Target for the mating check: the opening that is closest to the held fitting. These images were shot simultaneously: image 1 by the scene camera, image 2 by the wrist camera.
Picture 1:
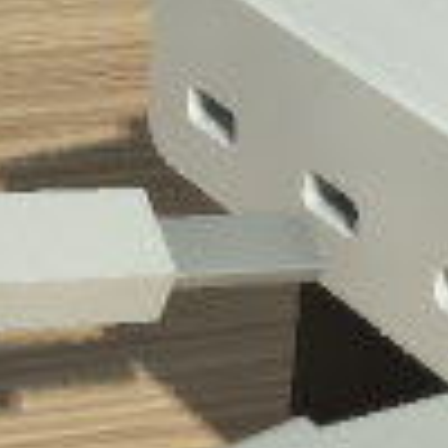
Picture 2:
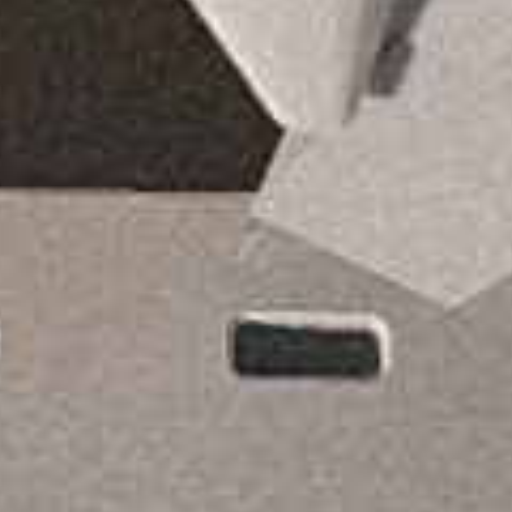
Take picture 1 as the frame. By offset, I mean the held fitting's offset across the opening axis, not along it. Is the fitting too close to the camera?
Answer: No.

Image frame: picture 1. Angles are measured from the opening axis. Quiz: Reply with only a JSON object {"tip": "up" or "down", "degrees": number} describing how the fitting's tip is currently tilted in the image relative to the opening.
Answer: {"tip": "down", "degrees": 9}

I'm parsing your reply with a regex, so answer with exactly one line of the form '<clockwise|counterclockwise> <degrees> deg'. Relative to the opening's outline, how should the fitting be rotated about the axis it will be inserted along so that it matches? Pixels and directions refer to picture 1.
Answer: counterclockwise 22 deg

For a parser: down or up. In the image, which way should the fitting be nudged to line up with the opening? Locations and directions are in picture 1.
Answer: up

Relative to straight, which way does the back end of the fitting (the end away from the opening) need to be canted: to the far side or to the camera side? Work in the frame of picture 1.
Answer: Camera side
